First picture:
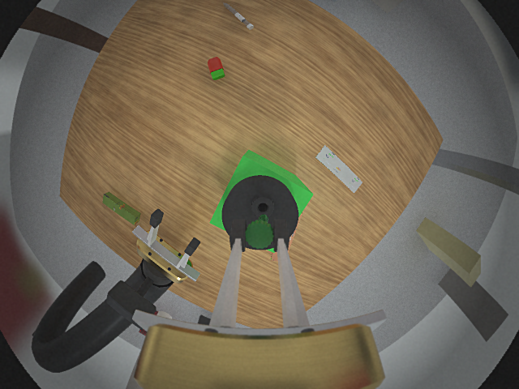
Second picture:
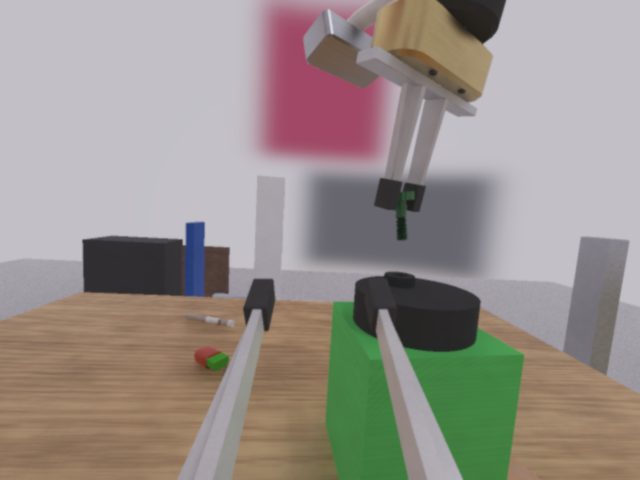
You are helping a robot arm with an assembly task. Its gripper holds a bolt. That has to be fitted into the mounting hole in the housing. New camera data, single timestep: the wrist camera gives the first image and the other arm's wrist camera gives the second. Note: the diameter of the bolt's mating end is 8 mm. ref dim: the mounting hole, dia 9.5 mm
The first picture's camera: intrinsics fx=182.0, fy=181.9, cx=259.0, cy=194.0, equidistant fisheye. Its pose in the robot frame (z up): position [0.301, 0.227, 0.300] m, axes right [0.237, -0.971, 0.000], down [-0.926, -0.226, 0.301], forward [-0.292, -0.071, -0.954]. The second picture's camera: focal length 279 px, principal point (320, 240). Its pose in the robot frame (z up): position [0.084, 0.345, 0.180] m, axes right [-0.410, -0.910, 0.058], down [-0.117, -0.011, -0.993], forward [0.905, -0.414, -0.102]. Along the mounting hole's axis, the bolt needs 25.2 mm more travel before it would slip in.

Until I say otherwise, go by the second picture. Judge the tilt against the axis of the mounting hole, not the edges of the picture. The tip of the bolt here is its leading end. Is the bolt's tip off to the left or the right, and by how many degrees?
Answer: The right, 7°
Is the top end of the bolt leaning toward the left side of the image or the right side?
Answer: Left side
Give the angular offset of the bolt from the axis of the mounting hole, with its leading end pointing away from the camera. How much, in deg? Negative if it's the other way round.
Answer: 3
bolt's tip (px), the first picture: (263, 218)
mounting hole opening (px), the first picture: (262, 208)
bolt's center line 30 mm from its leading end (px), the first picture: (259, 234)
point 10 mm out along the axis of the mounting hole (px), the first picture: (263, 212)
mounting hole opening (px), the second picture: (399, 274)
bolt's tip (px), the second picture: (402, 239)
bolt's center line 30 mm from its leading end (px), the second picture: (400, 197)
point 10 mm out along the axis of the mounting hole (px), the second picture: (400, 260)
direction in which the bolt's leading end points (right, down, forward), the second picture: [0.08, 0.99, 0.11]
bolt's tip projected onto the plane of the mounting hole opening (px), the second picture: (399, 274)
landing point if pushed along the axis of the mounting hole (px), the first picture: (263, 207)
